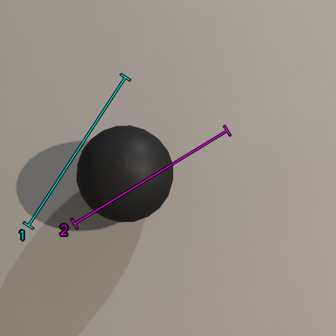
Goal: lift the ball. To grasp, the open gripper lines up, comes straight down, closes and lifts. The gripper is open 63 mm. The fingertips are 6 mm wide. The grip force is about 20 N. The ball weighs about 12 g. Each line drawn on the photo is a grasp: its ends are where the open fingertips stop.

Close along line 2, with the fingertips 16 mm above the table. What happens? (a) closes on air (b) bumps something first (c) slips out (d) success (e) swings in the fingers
d
